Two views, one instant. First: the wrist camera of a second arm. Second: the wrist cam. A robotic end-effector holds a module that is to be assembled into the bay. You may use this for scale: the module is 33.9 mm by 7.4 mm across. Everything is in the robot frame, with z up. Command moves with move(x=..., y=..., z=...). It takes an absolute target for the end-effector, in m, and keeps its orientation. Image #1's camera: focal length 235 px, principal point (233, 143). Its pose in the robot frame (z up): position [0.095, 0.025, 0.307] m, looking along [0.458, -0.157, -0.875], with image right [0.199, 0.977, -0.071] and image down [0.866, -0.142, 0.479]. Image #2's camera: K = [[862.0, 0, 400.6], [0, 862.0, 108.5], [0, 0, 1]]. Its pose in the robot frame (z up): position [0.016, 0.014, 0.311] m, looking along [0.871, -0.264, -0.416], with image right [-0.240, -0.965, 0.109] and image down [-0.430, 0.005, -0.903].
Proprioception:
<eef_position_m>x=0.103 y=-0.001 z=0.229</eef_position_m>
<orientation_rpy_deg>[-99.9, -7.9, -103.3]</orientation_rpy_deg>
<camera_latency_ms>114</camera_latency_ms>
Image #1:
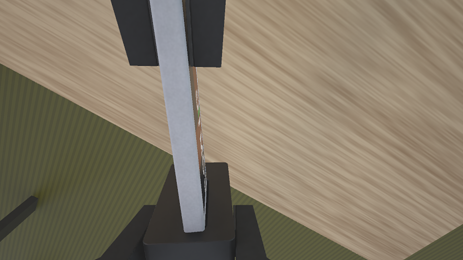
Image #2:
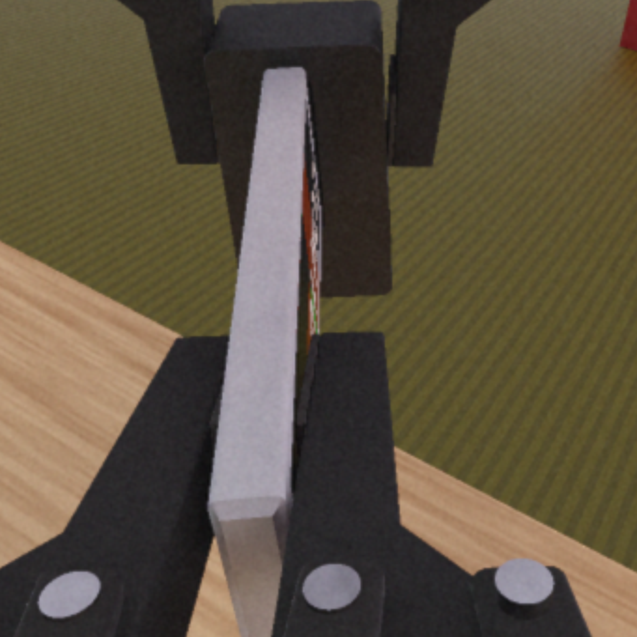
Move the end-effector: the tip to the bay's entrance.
move(x=0.104, y=-0.002, z=0.225)
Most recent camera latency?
114 ms
